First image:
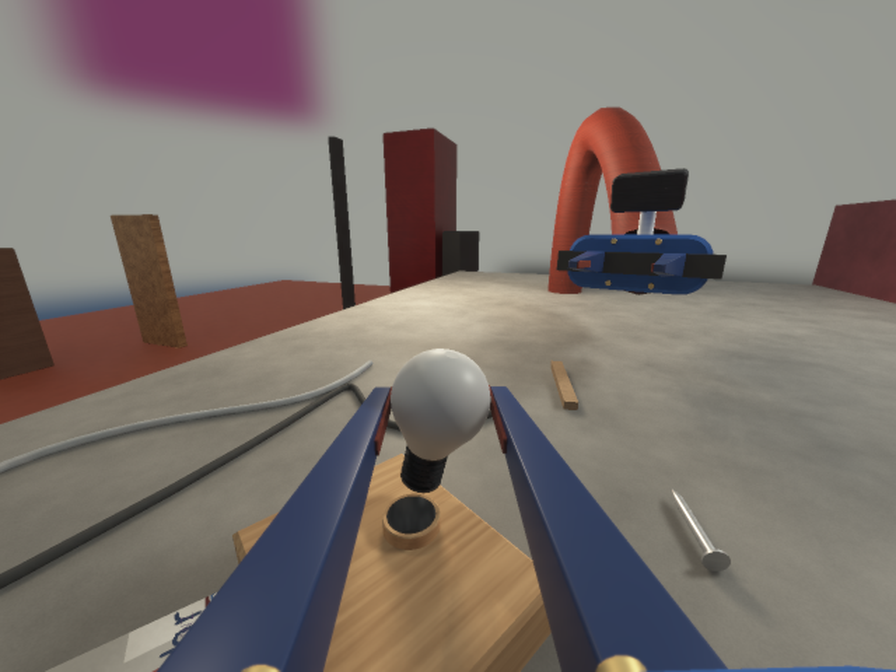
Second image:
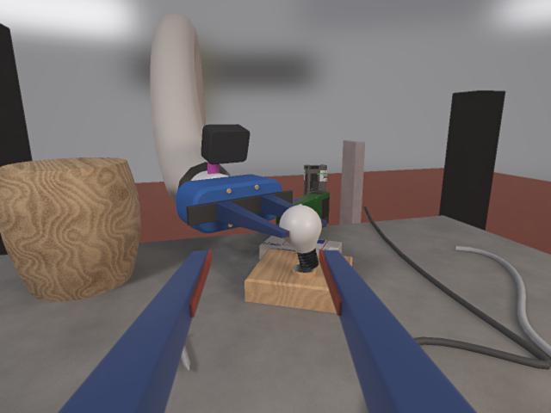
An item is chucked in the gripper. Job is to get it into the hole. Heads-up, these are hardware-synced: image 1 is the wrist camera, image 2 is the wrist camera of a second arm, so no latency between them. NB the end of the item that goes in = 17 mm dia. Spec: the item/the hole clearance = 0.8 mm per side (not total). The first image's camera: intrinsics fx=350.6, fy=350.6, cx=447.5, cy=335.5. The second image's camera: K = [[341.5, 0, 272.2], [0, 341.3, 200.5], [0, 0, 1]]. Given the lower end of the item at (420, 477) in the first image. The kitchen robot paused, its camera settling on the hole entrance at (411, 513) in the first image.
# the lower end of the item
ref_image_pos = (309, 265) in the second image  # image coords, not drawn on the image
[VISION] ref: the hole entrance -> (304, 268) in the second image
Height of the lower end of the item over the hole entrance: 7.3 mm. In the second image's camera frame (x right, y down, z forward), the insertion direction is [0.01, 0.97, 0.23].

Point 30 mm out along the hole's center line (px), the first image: (408, 444)
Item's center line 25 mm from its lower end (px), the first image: (433, 427)
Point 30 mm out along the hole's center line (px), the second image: (304, 237)
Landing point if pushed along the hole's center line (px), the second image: (309, 273)
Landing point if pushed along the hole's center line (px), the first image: (420, 492)

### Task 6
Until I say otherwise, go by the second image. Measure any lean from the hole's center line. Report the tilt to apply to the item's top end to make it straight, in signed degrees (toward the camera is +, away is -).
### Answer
-4.2°

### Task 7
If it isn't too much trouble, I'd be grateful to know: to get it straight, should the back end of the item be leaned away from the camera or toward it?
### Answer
Away

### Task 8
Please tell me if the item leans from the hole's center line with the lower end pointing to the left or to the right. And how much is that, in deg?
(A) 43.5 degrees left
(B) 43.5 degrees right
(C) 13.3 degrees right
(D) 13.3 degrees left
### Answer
C

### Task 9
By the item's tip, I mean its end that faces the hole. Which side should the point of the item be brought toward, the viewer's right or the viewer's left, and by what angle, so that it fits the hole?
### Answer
The viewer's left, 13.3°

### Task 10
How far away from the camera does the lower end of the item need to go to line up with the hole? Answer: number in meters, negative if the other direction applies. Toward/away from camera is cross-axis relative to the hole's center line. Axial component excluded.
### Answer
0.010

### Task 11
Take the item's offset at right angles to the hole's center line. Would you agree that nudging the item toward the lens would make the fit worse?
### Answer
Yes

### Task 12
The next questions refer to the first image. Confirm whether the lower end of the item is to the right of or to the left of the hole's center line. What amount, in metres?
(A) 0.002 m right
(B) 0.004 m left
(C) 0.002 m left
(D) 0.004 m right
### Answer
D

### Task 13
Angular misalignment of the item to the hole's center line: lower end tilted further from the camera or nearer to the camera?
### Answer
Further
